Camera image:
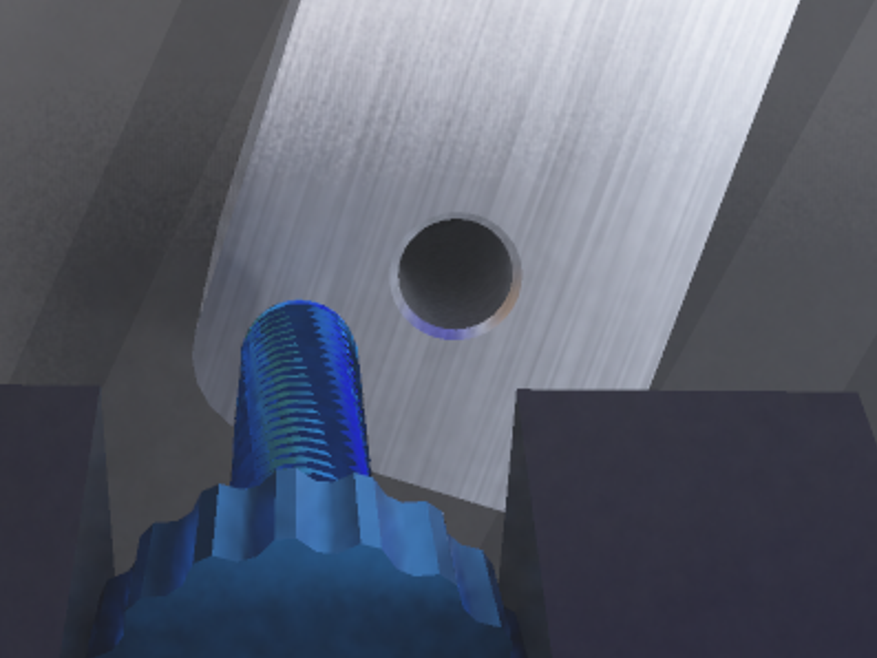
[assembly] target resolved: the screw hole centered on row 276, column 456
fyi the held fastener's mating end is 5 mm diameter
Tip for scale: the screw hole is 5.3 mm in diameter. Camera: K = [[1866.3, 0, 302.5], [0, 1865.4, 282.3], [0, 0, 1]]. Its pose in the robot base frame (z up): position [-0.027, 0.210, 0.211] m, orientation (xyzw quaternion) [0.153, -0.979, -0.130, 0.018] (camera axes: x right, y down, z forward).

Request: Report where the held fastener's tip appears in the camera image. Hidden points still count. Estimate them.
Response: [299, 352]

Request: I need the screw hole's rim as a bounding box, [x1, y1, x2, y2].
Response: [398, 221, 513, 331]

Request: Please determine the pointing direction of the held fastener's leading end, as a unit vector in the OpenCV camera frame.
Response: [-0.01, -0.26, 0.96]

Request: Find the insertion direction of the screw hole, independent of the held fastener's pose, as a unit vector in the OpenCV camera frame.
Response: [0.01, -0.26, 0.97]

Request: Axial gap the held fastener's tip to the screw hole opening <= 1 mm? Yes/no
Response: no

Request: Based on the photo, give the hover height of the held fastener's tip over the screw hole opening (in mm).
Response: 6.9

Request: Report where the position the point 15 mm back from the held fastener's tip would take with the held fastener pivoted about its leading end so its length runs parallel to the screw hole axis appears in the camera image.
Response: [296, 480]

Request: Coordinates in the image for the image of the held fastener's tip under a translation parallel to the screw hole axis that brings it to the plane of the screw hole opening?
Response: [300, 308]

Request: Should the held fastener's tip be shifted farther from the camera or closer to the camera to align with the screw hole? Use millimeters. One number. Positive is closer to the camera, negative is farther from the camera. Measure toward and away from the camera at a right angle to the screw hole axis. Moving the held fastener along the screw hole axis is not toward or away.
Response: 0.6

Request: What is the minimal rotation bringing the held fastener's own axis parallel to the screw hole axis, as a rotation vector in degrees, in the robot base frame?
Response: [0, 1, 0]

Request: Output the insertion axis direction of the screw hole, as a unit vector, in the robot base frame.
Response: [0.00, 0.00, -1.00]

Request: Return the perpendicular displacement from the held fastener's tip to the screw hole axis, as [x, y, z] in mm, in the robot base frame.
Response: [-6.3, -3.6, 0.0]

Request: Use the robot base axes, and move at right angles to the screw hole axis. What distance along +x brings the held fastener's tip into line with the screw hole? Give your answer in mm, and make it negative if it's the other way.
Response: -6.3

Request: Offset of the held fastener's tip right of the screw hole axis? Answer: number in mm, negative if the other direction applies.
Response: -7.3

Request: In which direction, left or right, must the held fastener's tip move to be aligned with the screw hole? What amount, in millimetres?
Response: 7.3 mm right

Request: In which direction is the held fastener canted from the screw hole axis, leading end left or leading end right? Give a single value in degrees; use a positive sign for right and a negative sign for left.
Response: -1

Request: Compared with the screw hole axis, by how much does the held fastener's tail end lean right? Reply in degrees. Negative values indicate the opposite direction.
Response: 1
